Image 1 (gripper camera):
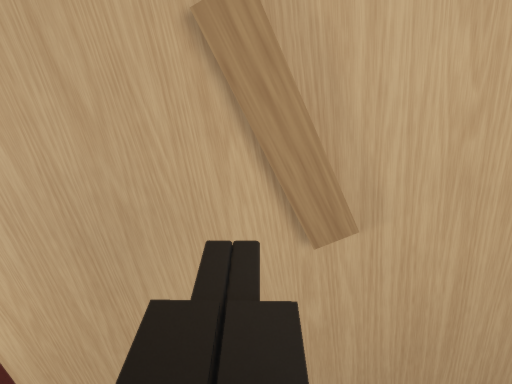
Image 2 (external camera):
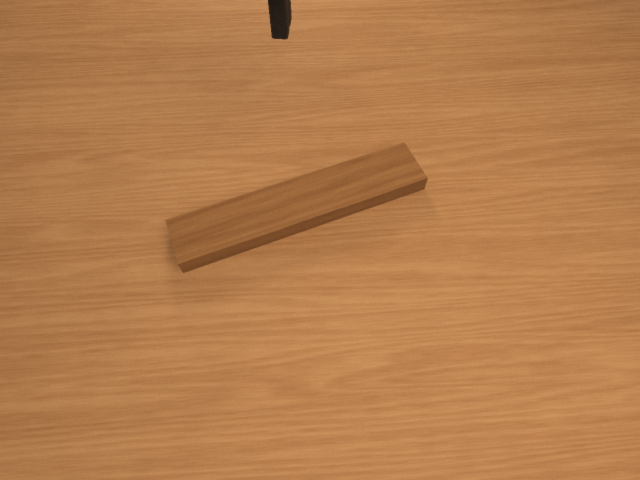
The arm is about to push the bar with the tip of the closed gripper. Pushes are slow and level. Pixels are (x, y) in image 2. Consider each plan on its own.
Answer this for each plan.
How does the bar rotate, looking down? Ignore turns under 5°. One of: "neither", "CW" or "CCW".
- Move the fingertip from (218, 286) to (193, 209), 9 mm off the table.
CW
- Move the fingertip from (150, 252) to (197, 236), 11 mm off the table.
neither
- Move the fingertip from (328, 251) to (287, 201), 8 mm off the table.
CW
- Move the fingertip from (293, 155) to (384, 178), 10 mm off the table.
CW
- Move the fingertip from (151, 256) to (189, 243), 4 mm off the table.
neither
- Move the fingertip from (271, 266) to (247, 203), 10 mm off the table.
CW
